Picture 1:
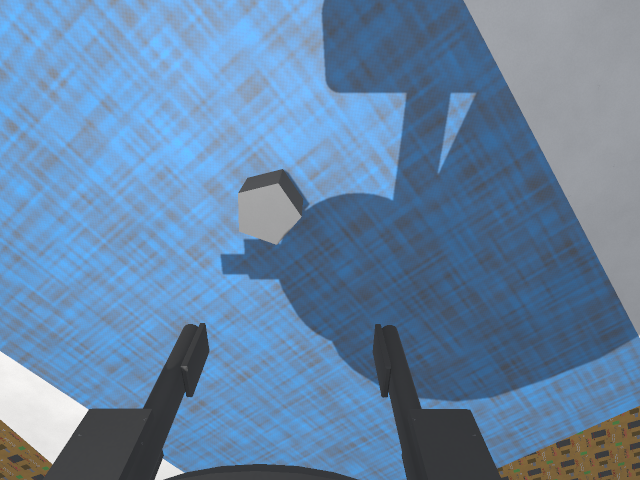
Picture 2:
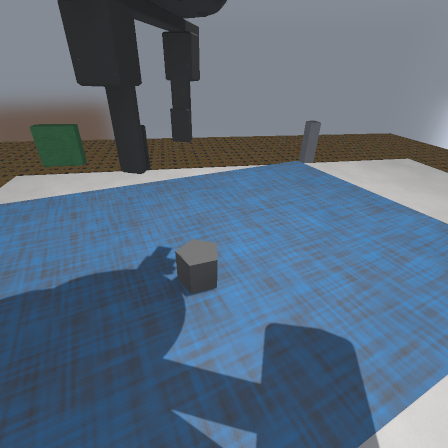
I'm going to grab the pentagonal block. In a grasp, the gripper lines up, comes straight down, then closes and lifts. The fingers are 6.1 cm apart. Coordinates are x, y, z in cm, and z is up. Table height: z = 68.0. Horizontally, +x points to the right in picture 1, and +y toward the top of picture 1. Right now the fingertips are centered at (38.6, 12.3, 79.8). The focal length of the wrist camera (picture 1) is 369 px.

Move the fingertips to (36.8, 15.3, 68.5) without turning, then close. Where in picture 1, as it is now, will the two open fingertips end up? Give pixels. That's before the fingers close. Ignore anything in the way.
(221, 175) and (321, 177)

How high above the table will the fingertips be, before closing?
0.5 cm

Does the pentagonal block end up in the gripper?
Yes

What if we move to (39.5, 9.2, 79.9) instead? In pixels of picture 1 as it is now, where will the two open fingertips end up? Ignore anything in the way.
(240, 402) and (392, 402)

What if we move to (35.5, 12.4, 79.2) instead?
(129, 326) and (290, 327)

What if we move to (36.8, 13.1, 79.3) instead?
(160, 313) and (324, 314)

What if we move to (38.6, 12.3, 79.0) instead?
(213, 324) and (370, 324)

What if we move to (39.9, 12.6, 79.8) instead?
(243, 329) and (410, 330)

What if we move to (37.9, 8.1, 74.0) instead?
(233, 328) and (342, 329)

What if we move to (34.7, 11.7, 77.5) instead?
(133, 312) and (275, 313)
